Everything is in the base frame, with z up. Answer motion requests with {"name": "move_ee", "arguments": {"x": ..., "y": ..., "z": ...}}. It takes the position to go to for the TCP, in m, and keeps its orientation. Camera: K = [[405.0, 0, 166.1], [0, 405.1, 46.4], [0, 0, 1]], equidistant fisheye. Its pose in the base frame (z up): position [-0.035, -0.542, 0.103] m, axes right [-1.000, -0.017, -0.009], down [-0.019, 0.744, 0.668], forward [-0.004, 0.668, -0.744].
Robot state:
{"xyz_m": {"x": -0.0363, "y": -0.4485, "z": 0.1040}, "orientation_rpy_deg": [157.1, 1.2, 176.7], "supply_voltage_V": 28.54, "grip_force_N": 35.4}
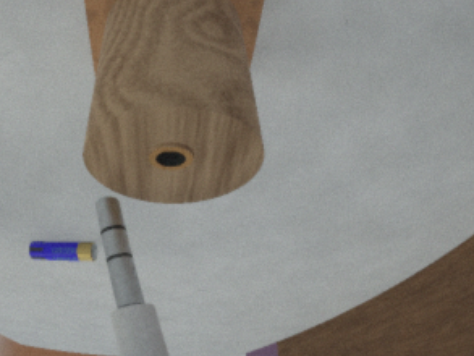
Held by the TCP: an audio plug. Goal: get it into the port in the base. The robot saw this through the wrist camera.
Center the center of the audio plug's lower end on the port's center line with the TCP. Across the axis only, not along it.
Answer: {"name": "move_ee", "arguments": {"x": -0.0523, "y": -0.4685, "z": 0.1040}}
